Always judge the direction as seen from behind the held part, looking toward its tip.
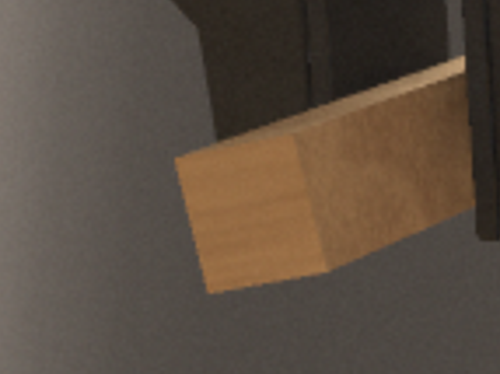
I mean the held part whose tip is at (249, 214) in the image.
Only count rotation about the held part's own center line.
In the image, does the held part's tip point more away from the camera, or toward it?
toward
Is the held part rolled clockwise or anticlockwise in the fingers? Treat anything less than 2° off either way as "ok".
clockwise
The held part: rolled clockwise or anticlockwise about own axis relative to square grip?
clockwise
